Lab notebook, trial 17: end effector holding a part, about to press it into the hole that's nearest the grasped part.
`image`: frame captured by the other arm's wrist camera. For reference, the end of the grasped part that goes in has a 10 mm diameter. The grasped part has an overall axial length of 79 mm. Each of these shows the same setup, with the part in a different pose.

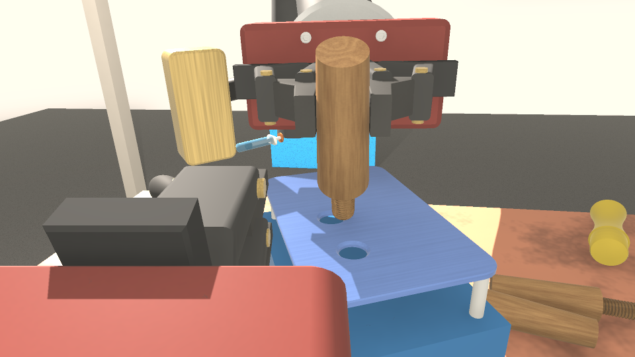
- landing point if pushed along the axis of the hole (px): [343, 216]
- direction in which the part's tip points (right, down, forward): [0.05, 0.63, 0.78]
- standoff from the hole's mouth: 2 mm

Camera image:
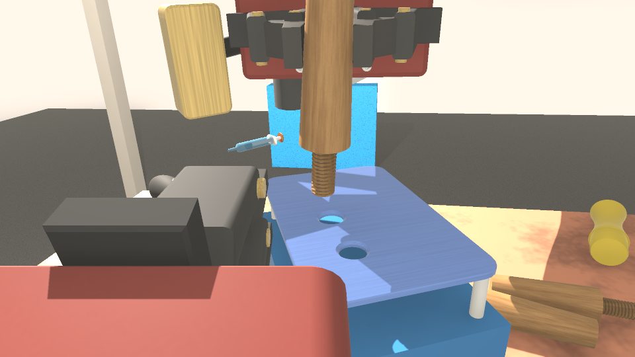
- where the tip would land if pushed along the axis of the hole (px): [323, 219]
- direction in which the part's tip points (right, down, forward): [-0.02, 0.87, 0.49]
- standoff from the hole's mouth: 13 mm

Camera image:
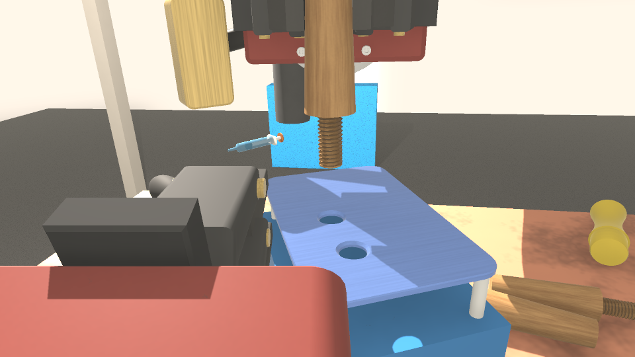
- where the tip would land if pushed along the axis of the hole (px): [331, 217]
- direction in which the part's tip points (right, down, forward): [0.03, 0.93, 0.38]
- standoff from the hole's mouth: 24 mm

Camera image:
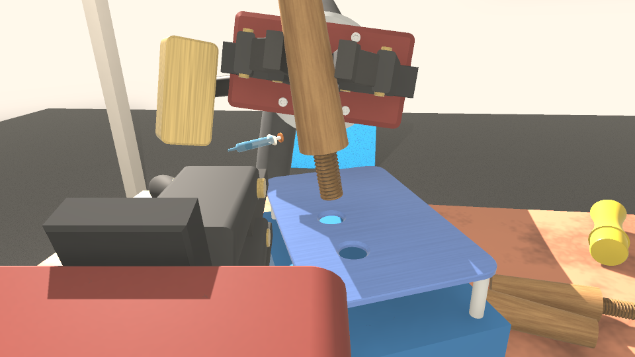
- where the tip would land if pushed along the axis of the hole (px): [332, 217]
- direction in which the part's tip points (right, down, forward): [0.16, 0.92, 0.37]
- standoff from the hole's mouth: 10 mm

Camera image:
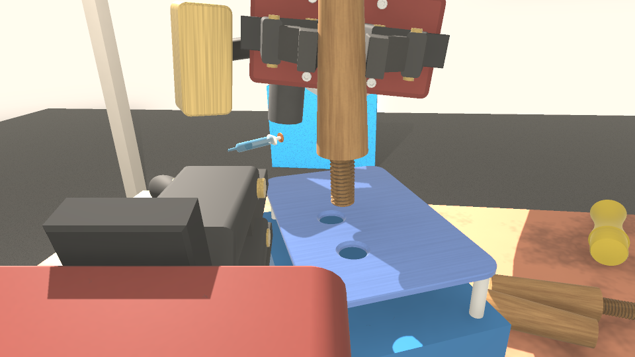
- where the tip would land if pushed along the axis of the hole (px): [342, 222]
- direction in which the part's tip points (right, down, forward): [0.03, 0.92, 0.40]
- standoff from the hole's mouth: 10 mm

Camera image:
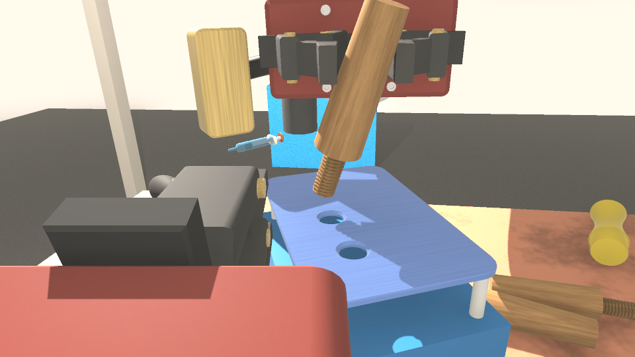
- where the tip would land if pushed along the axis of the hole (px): [323, 212]
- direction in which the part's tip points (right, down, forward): [-0.26, 0.81, 0.52]
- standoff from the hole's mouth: 10 mm

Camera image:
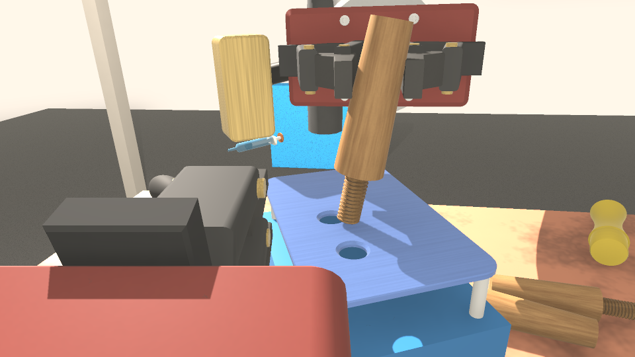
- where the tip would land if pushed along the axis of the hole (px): [348, 222]
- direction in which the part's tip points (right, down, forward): [-0.16, 0.91, 0.37]
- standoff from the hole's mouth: 2 mm

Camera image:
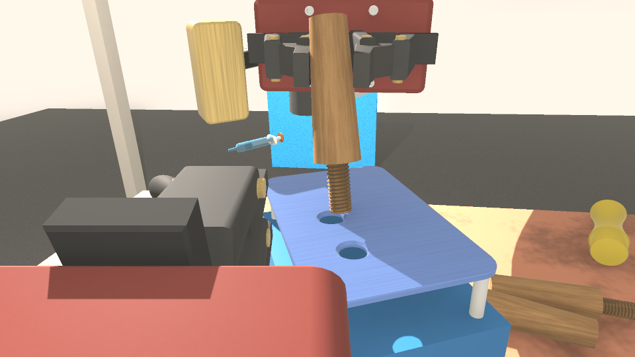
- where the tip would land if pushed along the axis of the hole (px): [340, 216]
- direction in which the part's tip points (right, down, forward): [0.08, 0.98, 0.19]
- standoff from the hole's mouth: 3 mm
